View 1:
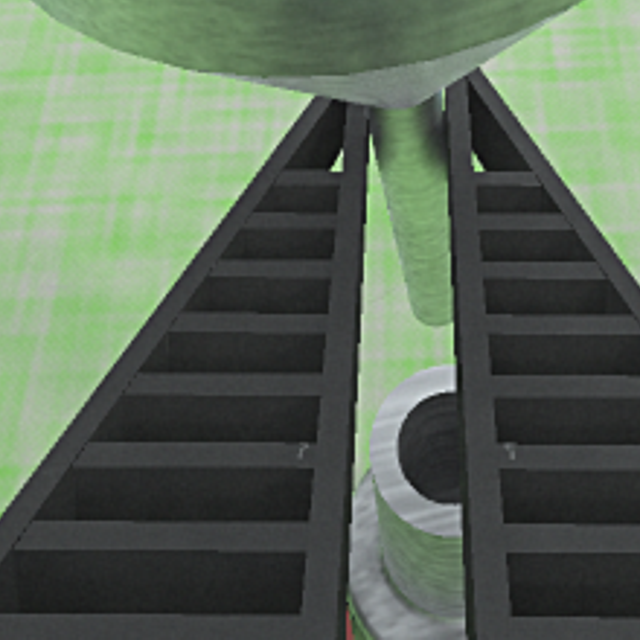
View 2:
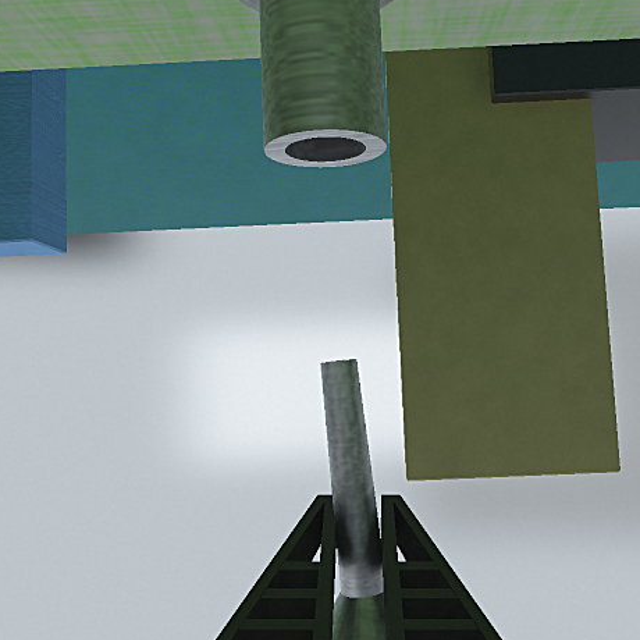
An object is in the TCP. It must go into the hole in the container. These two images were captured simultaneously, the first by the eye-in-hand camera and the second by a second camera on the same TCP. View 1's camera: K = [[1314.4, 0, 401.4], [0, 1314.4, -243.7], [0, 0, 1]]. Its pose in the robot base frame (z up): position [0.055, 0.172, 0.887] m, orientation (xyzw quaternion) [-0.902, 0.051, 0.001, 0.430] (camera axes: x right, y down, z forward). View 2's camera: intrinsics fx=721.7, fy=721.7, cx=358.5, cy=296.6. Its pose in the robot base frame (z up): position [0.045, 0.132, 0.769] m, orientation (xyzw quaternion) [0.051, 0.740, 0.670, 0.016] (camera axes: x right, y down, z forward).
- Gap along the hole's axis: 31.5 mm
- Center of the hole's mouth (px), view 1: (451, 446)
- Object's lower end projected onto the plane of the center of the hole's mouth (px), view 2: (329, 149)
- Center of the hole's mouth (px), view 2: (325, 150)
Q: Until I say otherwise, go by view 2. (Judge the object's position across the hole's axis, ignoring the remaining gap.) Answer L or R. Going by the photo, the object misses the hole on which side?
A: R
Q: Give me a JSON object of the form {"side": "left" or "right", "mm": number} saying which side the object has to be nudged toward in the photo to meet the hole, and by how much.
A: {"side": "left", "mm": 0.6}
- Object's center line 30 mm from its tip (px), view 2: (361, 570)
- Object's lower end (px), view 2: (338, 361)
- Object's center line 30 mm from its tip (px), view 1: (402, 97)
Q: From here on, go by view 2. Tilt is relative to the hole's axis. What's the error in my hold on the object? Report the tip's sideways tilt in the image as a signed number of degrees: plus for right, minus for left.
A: -4°
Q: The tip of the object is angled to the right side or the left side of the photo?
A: It is angled to the left side.
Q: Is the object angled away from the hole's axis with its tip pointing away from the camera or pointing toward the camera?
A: Toward
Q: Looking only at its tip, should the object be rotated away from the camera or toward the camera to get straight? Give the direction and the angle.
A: Away from the camera, 3°
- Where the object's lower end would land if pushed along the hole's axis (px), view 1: (446, 446)
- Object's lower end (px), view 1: (438, 300)
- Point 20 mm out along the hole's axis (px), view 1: (447, 358)
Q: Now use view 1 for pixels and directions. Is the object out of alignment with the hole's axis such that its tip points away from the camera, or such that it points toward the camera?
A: Toward
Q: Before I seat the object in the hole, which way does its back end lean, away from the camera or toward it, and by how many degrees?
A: Away from the camera, by 3 degrees.
